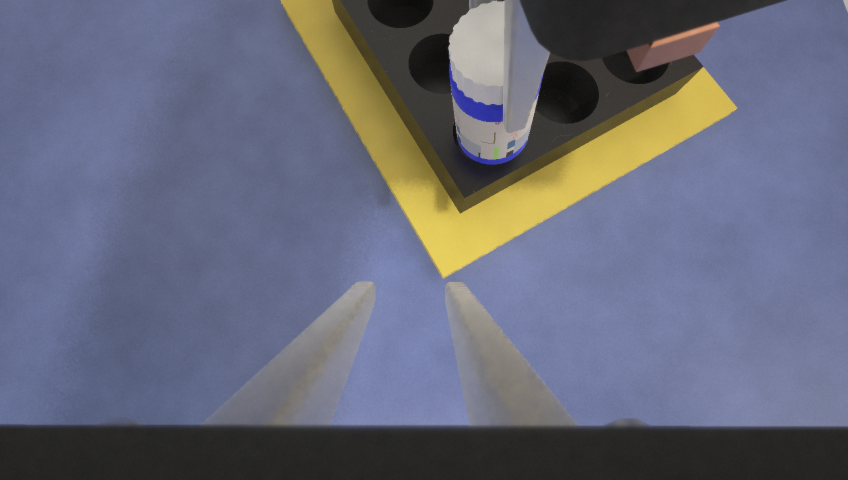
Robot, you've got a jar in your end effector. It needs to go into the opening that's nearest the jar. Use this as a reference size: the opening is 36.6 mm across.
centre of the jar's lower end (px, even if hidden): x=492, y=132
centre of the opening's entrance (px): x=488, y=131
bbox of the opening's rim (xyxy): [453, 100, 524, 165]
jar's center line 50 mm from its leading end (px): x=495, y=72
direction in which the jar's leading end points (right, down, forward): [0.13, 0.21, 0.97]
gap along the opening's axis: 6 mm
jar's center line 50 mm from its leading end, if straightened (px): x=513, y=69
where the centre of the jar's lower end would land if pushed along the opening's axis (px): x=490, y=138
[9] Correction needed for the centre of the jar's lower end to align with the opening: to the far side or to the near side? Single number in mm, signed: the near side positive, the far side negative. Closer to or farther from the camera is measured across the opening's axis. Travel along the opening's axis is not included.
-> -3
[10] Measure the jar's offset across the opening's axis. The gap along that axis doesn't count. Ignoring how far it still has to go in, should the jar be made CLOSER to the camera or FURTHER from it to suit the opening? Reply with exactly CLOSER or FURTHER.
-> FURTHER
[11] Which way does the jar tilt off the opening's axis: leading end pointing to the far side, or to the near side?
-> far side
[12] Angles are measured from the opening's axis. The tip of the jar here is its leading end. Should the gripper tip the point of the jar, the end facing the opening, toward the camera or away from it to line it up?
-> Toward the camera
